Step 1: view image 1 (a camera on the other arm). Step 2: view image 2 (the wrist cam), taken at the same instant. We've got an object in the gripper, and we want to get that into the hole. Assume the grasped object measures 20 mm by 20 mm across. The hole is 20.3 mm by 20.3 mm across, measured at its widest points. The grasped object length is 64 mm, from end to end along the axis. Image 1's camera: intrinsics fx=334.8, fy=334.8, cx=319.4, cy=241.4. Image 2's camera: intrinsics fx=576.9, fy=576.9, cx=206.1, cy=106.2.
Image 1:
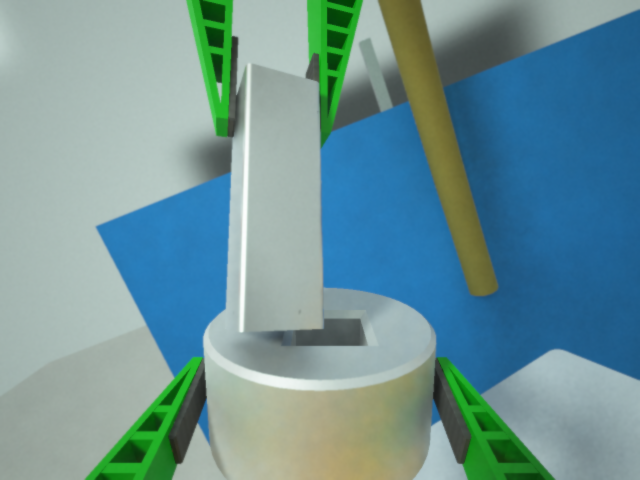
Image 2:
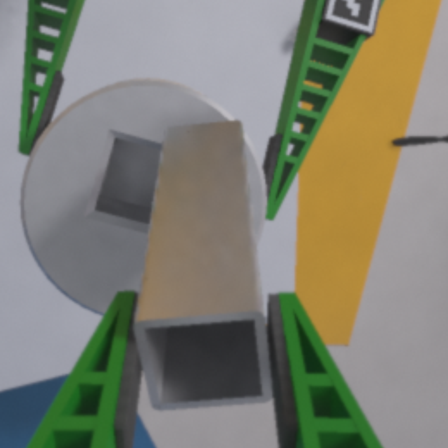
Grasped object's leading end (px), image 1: (272, 328)
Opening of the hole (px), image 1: (328, 325)
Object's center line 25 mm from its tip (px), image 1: (273, 229)
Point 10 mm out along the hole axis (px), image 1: (328, 292)
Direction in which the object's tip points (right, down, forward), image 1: [0.02, 0.98, -0.21]
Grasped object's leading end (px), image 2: (207, 157)
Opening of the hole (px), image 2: (141, 185)
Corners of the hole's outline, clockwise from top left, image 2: (114, 138), (188, 158), (167, 231), (93, 212)
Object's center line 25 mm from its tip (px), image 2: (206, 215)
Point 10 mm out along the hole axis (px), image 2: (140, 193)
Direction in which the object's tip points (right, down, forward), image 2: [0.00, -0.42, 0.91]
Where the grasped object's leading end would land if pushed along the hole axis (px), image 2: (205, 155)
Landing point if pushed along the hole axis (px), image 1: (272, 346)

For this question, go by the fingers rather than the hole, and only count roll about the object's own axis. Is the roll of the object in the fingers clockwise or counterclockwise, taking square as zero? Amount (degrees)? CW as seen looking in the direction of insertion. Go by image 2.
7° counterclockwise

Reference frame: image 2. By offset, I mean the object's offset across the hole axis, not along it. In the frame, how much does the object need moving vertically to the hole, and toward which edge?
7.9 mm, toward the bottom edge

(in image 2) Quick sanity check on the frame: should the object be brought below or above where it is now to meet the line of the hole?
Below

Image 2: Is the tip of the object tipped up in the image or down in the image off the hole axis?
Up

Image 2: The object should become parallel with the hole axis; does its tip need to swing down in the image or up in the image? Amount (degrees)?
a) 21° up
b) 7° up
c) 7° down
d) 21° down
d

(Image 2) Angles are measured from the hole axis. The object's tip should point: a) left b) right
a

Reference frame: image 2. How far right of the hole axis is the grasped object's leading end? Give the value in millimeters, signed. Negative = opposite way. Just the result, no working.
17.1

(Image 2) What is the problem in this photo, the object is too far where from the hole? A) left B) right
B

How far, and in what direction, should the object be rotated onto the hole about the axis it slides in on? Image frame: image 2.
24 degrees clockwise

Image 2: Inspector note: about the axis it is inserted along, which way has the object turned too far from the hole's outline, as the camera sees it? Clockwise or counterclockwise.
counterclockwise
